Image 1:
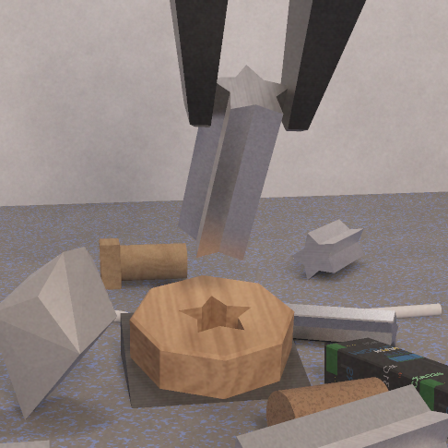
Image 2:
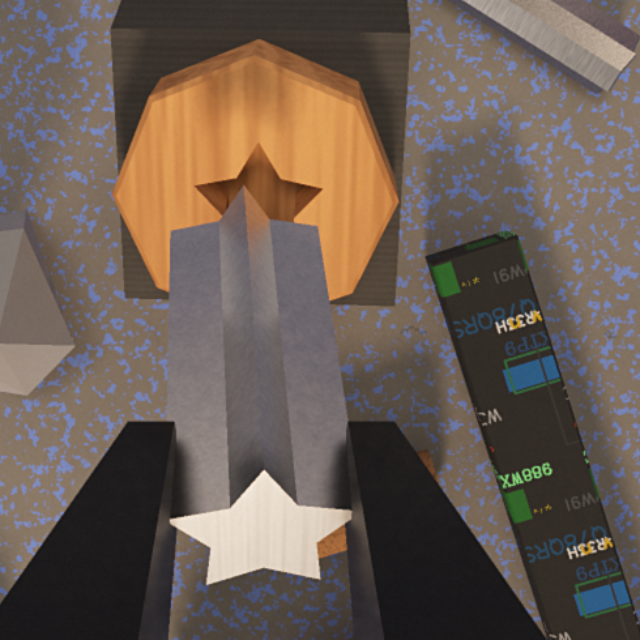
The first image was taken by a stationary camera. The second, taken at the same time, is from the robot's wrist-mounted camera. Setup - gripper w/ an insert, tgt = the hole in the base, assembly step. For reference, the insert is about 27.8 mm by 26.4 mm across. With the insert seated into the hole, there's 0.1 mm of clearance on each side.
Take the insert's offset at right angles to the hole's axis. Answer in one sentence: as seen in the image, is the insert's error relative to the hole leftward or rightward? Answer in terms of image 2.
Its error is leftward.
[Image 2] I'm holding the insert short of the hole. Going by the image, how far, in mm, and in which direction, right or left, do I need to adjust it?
1.2 mm, right
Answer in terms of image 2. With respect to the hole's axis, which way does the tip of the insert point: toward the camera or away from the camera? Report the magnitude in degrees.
toward, 15°
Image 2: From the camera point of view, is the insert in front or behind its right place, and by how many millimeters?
In front, 3.4 mm
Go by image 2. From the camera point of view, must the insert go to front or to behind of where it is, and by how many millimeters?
To behind, 3.4 mm
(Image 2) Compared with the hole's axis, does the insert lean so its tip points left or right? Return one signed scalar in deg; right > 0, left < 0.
-10
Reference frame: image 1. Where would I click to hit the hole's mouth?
(216, 314)
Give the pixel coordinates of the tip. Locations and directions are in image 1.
(216, 237)
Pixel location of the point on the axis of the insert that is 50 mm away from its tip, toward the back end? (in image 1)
(243, 127)
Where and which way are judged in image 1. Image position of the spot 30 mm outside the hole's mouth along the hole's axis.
(218, 243)
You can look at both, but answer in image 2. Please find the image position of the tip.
(244, 246)
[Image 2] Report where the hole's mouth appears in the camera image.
(258, 207)
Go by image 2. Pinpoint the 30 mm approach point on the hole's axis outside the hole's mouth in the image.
(248, 261)
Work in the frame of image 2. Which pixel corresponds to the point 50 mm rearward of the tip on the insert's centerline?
(258, 453)
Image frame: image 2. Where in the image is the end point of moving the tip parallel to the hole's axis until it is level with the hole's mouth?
(255, 191)
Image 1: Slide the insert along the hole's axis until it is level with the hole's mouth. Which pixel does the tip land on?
(213, 310)
